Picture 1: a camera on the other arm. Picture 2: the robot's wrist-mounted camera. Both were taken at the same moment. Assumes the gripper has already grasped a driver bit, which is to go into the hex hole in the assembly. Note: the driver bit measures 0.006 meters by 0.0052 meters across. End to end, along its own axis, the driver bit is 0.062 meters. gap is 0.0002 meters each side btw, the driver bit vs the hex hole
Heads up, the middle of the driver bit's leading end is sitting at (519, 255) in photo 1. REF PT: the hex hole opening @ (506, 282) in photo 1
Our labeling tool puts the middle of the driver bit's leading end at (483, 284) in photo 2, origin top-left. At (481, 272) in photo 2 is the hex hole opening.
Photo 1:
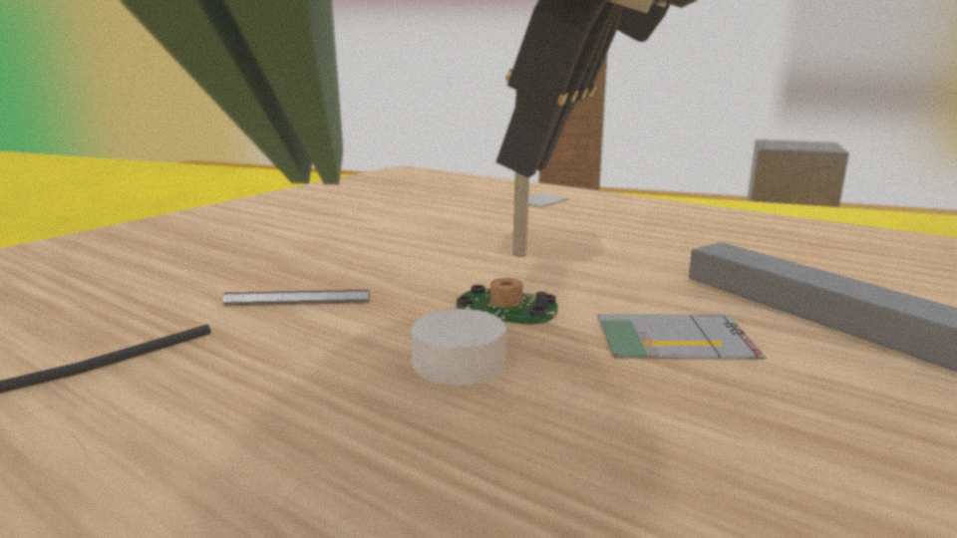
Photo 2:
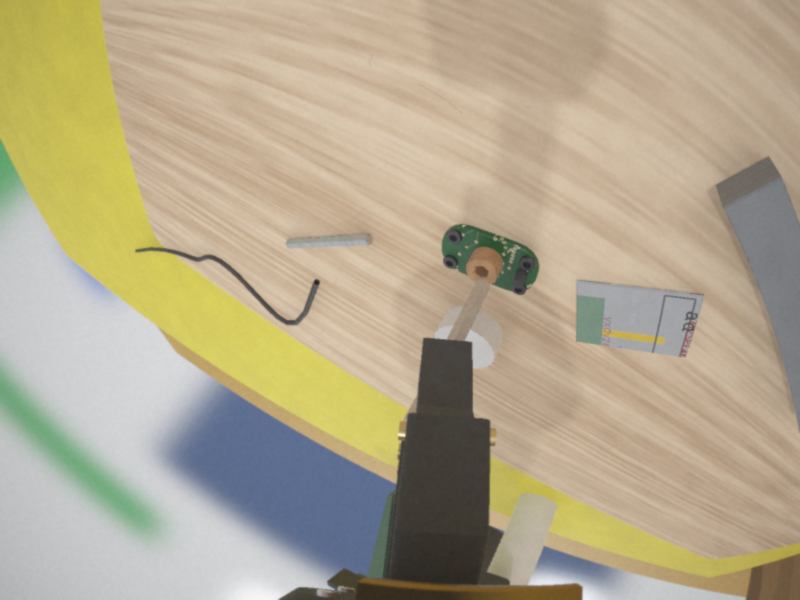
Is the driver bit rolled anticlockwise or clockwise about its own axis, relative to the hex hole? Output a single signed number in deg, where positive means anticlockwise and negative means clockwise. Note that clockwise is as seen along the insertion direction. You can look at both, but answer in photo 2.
0

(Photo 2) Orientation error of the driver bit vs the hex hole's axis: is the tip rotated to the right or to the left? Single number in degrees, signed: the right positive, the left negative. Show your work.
Tip at (483, 284)
20 mm back along its center line: (464, 322)
If it were straight, that would be at (463, 322)
The difference has a component of 0.7 px to the right
At about 2.93 px/mm, that's 0.7 / 2.93 = 0.2 mm
Its rear end leans asin(0.2 / 20) = 1° that way, so its tip points to the left
Final answer: -1

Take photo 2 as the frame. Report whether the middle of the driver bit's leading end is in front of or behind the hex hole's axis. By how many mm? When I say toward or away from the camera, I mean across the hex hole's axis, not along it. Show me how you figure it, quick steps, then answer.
Photo 2: tip at (483, 284), hex hole at (481, 272)
Photo 1: tip at (519, 255), hex hole at (506, 282)
Let g be the gap along the axis, d the offset away from photo 2's camera, and s the offset to the right in photo 2
s ≈ 2.7 mm
In photo 2 it looks 3.4 mm out along the axis: 0.71 g + 0.7 d - 0.01 s = 3.4
In photo 1 it looks 11.3 mm out along the axis: 0.94 g - 0.3 d - 0.17 s = 11.3
Solving: g = 10.6 mm, d = -5.9 mm
Final answer: 5.9 mm in front

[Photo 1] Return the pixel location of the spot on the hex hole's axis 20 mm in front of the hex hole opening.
(507, 236)

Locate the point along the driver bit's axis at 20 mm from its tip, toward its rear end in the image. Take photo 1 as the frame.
(521, 208)

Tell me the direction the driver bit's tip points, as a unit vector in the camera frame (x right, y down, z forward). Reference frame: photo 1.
[-0.01, 0.95, 0.32]

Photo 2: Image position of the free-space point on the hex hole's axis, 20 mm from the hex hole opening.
(463, 307)

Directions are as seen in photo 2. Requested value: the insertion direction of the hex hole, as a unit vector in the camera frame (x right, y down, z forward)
[0.46, -0.68, 0.57]

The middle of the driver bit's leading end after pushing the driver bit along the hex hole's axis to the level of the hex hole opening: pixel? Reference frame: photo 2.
(492, 266)

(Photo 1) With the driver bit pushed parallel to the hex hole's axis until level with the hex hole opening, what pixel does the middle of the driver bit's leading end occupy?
(519, 279)
